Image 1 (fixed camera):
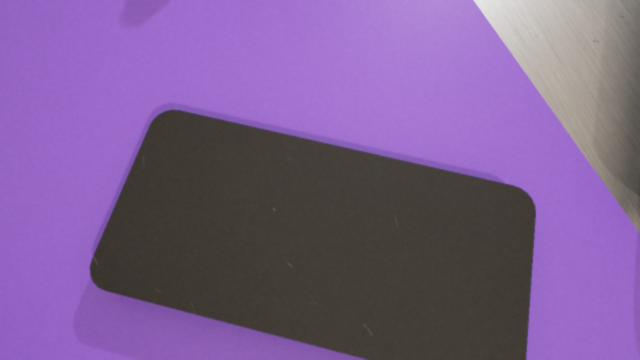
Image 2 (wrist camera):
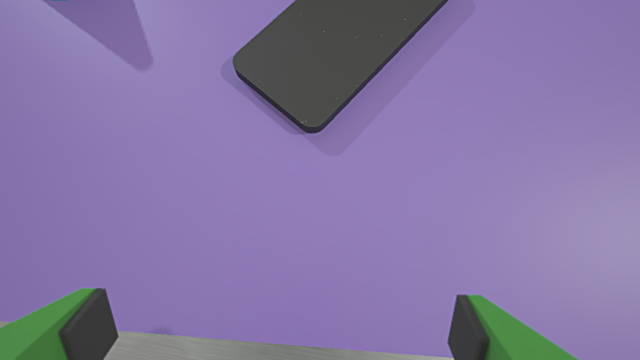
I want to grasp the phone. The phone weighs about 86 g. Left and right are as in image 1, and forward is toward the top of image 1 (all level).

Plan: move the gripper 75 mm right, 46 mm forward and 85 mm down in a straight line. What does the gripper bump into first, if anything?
Nothing
